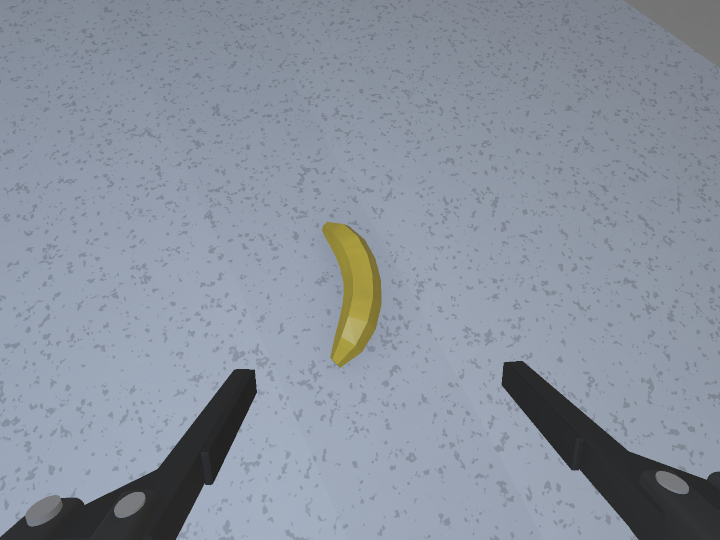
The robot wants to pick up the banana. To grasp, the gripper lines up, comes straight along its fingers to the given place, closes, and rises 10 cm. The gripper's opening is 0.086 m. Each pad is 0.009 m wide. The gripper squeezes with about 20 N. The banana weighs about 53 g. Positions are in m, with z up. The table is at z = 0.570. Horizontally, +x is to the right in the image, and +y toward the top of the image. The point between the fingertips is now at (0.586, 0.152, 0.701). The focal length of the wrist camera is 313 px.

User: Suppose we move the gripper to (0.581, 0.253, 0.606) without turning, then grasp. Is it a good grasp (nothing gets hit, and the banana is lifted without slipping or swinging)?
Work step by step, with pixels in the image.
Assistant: Open fingertips: (301, 246) and (415, 244)
Their height above the table: 0.036 m
Way in: clear.
Between the pads: nothing. They close 0.009 m short of it.
Answer: No

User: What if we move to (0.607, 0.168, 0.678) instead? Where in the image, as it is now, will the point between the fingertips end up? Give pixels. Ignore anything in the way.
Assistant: (421, 342)

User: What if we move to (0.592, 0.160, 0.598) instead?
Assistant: (376, 374)
